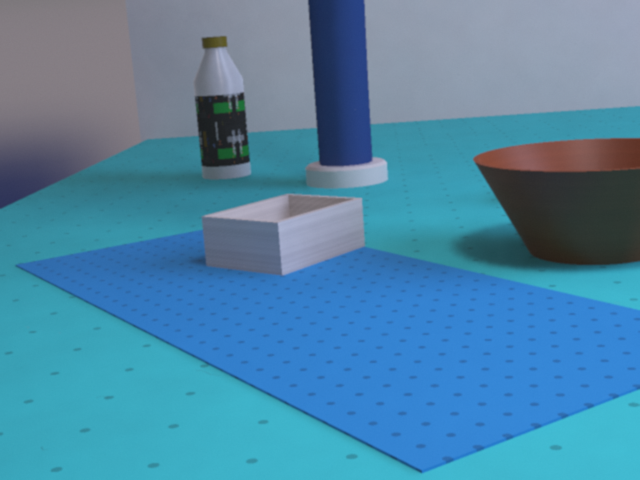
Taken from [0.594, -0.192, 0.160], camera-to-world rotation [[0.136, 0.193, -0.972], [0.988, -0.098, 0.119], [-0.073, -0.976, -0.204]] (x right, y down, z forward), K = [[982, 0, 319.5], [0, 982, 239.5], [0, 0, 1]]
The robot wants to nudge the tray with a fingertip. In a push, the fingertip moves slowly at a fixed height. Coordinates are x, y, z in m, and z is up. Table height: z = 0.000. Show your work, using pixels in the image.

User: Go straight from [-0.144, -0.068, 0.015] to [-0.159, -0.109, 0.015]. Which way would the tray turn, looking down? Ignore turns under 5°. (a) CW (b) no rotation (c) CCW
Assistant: Center of mass: [285, 237]
Path: [361, 223] to [307, 225]
Looking along the push, its line passes 0.042 m right of the center of mass.
Pushing on the right turns it counterclockwise.
Answer: c
